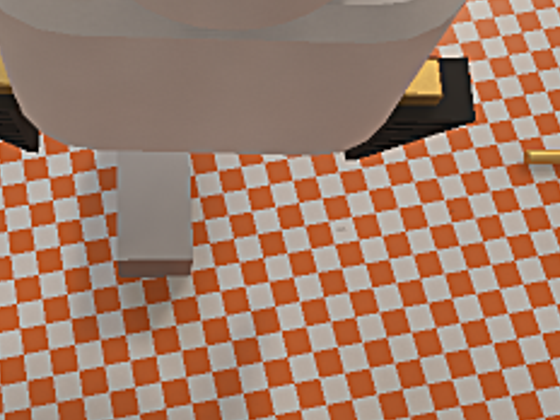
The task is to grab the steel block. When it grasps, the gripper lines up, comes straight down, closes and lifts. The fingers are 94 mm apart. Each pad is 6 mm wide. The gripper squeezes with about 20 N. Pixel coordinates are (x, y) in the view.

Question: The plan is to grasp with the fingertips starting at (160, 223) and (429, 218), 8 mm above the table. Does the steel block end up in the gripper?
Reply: No.
